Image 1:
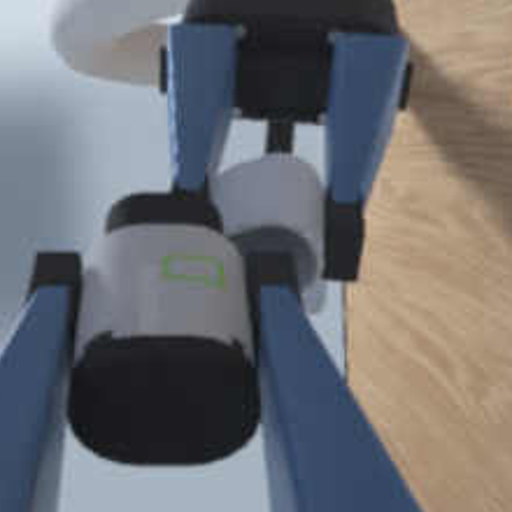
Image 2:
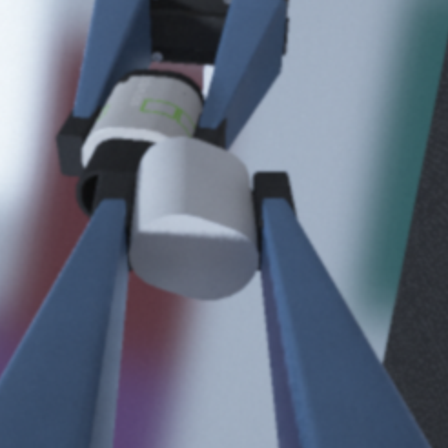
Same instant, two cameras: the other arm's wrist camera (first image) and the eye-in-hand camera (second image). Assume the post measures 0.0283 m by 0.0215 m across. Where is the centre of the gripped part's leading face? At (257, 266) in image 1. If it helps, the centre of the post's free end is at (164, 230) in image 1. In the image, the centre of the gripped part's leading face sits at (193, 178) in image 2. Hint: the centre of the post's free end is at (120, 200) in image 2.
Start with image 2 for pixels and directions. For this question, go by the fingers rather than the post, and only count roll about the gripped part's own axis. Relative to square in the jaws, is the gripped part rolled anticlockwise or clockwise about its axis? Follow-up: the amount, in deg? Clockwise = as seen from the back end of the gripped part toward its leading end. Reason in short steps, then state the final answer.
Across its leading end, its midline runs from (142, 159) to (243, 196)
Square in the fingers, that would run from (138, 178) to (249, 178)
So it's rolled about 25° clockwise
So: 25 degrees clockwise
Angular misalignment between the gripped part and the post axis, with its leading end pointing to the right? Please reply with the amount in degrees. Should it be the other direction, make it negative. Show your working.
Leading end at (193, 178)
30 mm back along its center line: (194, 248)
If it were straight, that would be at (174, 247)
The difference has a component of 18.5 px to the right
At about 3.96 px/mm, that's 18.5 / 3.96 = 4.7 mm
Its back end leans asin(4.7 / 30) = 9° that way, so its leading end points to the left
So: -9
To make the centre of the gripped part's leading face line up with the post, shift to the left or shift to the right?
Left
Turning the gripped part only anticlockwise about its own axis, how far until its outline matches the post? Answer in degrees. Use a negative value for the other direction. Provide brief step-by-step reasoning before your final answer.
Across its leading end, its midline runs from (142, 159) to (243, 196)
Matched to the post, that would run from (138, 178) to (249, 178)
So it's rolled about 25° clockwise
So: 25
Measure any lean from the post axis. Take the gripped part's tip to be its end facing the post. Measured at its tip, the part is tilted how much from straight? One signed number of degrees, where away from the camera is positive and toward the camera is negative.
+3°
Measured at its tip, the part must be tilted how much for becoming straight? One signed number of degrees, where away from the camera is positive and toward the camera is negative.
-3°
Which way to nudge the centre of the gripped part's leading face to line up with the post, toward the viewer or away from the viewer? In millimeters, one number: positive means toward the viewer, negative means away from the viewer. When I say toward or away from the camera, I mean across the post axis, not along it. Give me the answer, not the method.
-19.4
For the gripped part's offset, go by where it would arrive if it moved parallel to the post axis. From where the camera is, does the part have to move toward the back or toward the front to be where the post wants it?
back
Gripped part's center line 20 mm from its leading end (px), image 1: (263, 223)
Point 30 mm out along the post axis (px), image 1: (164, 167)
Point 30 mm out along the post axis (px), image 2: (92, 267)
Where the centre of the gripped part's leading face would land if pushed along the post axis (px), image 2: (195, 172)
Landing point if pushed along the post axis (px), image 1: (258, 273)
